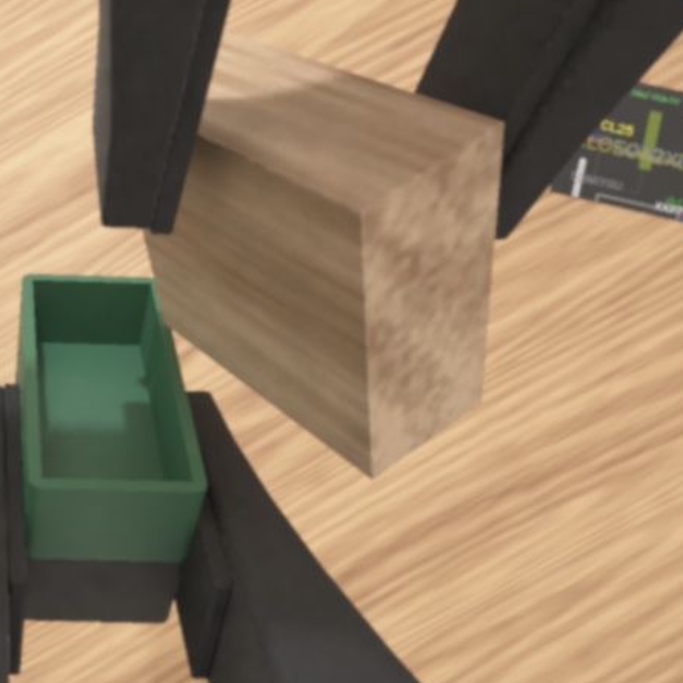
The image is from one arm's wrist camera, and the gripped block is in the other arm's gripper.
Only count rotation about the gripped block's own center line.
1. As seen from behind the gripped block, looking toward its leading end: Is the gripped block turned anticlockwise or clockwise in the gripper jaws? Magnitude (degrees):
Anticlockwise, 29°
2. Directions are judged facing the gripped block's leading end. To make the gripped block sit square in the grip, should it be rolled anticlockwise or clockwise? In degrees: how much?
Anticlockwise, 29°
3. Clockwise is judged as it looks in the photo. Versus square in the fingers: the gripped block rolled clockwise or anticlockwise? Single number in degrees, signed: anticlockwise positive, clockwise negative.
29
